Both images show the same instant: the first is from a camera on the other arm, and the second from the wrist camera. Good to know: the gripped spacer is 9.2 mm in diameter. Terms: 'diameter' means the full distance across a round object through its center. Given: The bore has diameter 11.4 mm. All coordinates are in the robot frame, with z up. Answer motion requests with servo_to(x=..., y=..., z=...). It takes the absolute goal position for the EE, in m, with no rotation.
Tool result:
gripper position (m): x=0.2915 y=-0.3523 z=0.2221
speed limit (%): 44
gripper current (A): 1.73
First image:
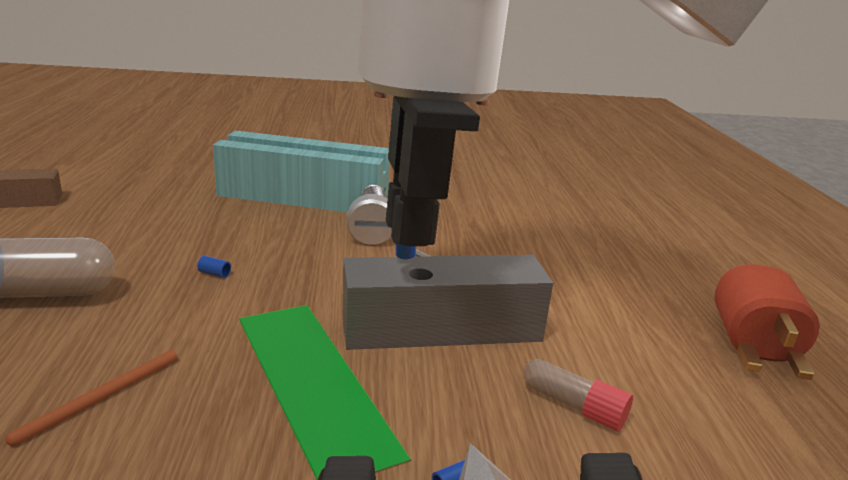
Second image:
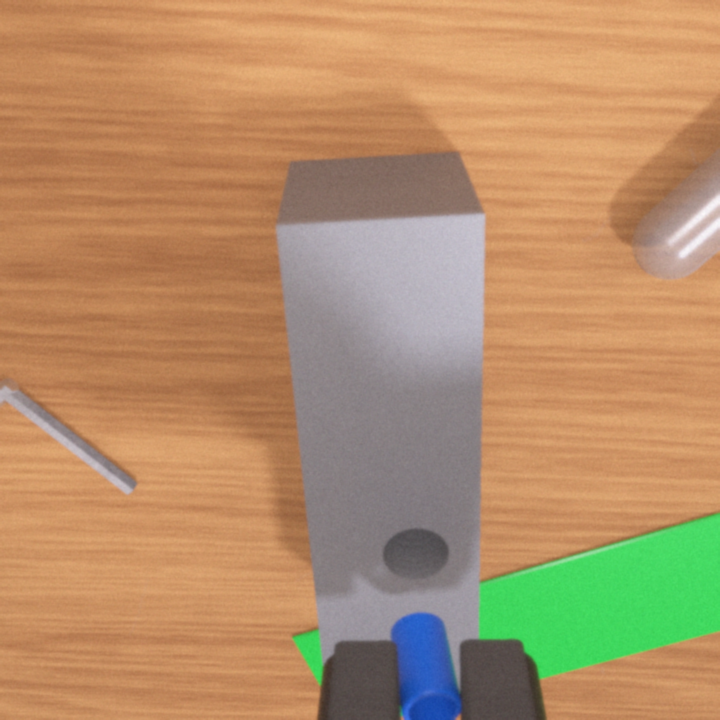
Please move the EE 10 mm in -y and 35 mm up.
servo_to(x=0.2915, y=-0.3623, z=0.2571)
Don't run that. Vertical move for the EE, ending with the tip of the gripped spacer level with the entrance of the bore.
servo_to(x=0.2915, y=-0.3523, z=0.2118)
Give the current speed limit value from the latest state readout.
44%
